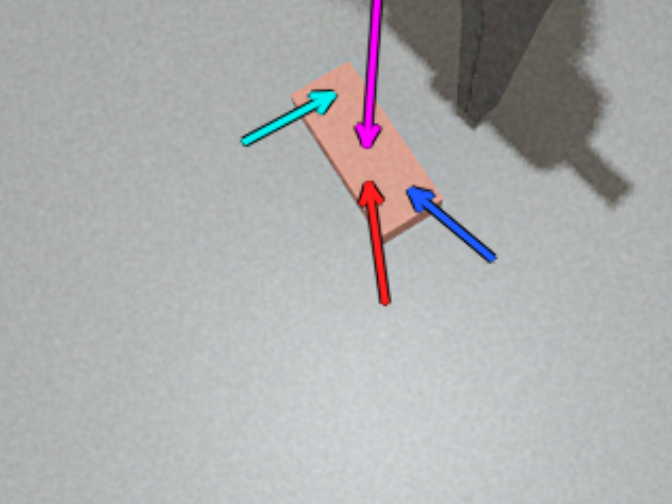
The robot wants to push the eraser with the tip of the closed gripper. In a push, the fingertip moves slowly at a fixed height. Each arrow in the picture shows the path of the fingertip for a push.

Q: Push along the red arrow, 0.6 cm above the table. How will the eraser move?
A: It slides along with almost no turn.
